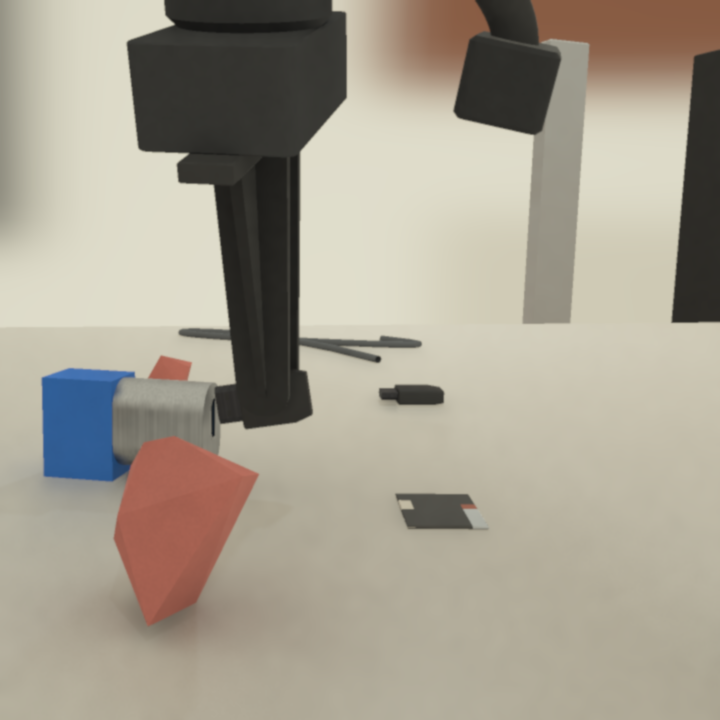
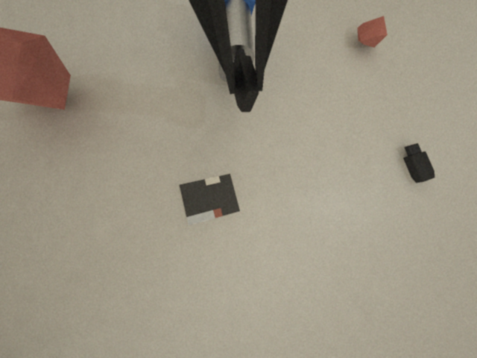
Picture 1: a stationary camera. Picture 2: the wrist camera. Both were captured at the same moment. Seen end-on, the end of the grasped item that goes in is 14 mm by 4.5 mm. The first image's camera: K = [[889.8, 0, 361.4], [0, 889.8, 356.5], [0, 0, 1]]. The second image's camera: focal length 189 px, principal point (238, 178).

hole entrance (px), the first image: (212, 418)
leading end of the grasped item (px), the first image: (217, 405)
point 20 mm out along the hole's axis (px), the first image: (265, 421)
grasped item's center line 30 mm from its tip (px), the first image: (297, 394)
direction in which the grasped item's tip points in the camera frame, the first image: [-0.99, 0.14, 0.05]
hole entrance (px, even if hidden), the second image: (238, 63)
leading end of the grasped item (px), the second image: (237, 59)
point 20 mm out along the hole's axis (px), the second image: (239, 90)
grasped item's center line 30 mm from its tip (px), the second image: (247, 96)
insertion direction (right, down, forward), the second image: [-0.06, -0.98, 0.19]
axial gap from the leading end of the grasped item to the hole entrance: 2 mm
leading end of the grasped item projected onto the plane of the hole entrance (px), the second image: (237, 56)
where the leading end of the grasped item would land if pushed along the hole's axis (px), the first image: (211, 405)

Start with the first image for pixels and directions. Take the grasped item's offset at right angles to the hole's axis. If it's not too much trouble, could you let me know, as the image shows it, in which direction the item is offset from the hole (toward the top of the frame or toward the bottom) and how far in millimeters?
Toward the top of the frame, 5 mm

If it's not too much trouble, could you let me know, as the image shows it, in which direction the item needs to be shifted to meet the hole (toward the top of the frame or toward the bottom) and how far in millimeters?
Toward the bottom of the frame, 5 mm

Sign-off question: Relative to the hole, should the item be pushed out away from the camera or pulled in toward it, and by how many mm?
Out away from the camera, 3 mm

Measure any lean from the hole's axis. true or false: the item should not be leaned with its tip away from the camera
false

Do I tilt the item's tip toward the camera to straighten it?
No.

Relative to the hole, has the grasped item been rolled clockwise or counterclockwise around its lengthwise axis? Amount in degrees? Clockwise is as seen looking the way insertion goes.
clockwise, 2°

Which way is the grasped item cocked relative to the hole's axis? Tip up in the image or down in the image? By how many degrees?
down, 11°

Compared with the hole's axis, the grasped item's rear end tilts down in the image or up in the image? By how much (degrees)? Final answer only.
up, 11°
